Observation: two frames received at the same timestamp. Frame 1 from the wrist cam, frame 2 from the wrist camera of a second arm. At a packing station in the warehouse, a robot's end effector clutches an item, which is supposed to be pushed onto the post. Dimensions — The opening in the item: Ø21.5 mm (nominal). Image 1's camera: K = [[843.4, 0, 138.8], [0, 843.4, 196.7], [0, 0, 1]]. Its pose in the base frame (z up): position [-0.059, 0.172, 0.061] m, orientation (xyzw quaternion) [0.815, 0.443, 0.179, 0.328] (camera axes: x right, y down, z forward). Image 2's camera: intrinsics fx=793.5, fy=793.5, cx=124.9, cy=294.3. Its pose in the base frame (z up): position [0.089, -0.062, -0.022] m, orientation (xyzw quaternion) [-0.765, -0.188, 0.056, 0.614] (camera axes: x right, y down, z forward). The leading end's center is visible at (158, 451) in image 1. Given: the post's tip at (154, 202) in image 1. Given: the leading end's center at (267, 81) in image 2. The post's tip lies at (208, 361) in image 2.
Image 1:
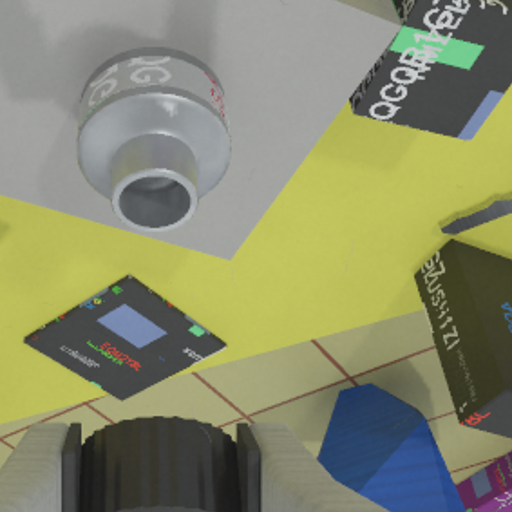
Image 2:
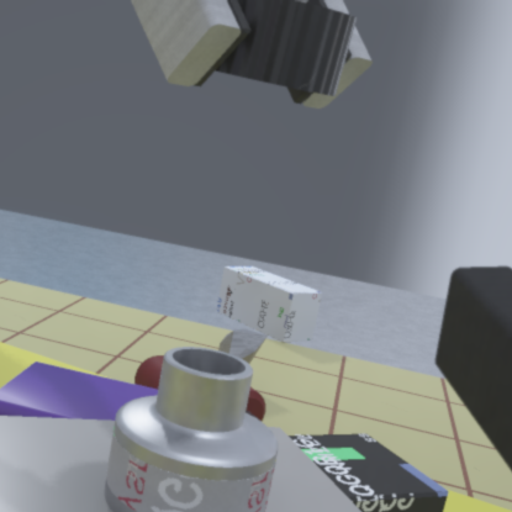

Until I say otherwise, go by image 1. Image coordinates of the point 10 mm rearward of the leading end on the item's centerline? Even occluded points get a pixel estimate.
(159, 508)
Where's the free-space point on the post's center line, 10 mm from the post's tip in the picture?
(155, 234)
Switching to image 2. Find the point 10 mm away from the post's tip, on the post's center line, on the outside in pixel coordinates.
(216, 318)
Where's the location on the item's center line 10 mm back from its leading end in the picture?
(280, 29)
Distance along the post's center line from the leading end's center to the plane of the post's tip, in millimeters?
60.4 mm
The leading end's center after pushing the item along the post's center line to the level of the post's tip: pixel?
(215, 364)
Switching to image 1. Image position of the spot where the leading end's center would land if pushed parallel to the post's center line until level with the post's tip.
(154, 209)
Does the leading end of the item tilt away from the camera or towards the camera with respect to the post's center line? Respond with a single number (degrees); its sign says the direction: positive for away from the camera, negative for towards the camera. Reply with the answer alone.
-5
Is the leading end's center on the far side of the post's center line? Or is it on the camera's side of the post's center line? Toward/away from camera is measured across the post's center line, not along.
far side
